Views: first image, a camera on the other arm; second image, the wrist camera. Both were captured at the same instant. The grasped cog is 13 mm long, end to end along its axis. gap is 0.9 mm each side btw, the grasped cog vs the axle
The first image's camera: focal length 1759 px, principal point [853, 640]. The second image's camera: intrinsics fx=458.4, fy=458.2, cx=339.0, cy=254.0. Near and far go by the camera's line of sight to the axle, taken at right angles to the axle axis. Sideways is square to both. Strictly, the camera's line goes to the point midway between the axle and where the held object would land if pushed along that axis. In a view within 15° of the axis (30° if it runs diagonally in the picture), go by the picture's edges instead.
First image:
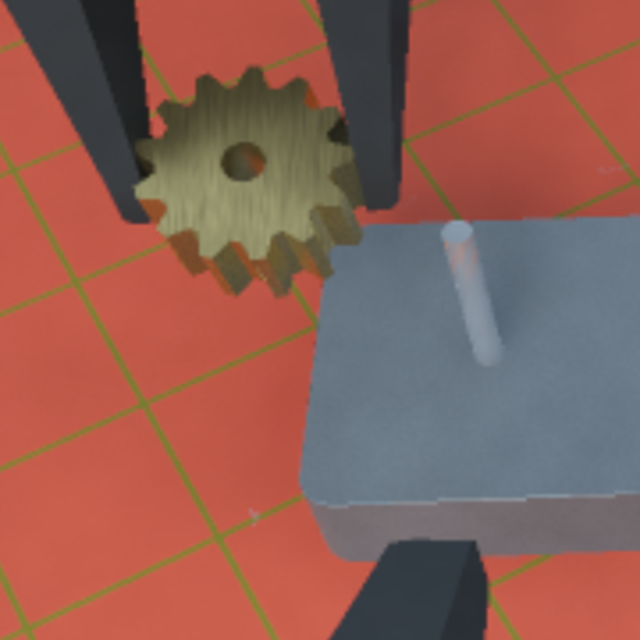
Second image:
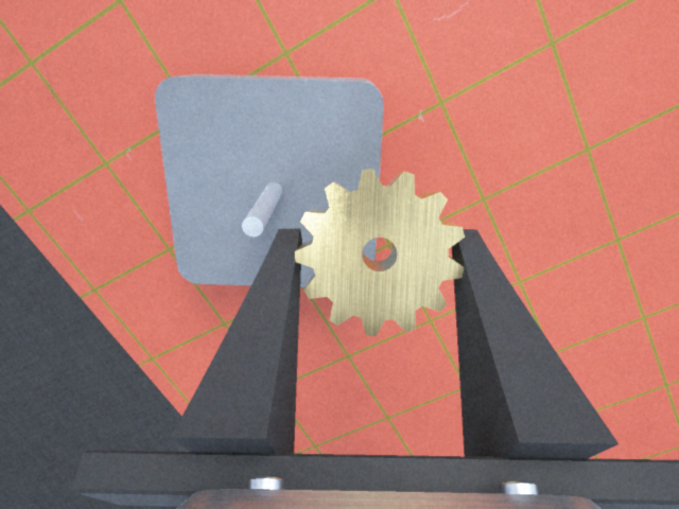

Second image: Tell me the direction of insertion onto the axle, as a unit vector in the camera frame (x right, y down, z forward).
[0.03, -0.40, 0.92]
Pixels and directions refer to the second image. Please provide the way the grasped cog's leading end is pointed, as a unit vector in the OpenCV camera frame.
[0.04, -0.15, 0.99]
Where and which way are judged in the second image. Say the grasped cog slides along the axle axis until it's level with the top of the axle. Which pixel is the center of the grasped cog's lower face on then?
[375, 235]
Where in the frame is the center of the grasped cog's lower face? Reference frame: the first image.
[266, 204]
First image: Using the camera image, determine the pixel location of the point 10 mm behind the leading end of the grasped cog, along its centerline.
[249, 173]
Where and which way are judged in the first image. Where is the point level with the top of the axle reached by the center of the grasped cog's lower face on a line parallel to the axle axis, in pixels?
[277, 232]
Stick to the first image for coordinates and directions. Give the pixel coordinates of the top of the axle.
[456, 231]
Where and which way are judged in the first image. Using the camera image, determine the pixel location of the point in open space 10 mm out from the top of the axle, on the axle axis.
[445, 189]
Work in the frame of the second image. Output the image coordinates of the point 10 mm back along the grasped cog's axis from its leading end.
[378, 252]
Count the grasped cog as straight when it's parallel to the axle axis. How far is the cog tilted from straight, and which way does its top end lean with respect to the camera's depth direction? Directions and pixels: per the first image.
15 degrees, top end toward the camera
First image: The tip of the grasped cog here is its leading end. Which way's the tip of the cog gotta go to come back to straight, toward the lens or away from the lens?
Toward
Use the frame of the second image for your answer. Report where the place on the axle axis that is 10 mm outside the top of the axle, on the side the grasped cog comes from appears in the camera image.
[243, 242]
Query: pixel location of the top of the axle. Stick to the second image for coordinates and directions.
[252, 226]
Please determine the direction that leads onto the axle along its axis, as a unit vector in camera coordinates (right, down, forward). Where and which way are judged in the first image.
[-0.01, 0.50, 0.87]
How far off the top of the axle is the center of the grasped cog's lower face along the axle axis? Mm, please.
6.7 mm
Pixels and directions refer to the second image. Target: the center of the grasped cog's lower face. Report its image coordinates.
[377, 246]
